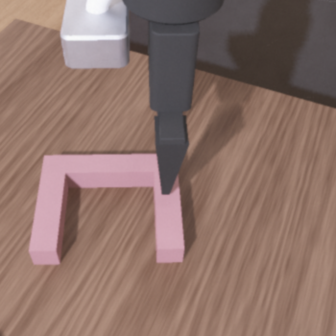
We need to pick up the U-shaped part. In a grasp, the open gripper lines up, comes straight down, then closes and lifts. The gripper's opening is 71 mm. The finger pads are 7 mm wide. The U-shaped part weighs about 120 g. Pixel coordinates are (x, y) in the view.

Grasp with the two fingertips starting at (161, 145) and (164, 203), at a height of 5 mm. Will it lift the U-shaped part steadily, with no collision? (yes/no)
no
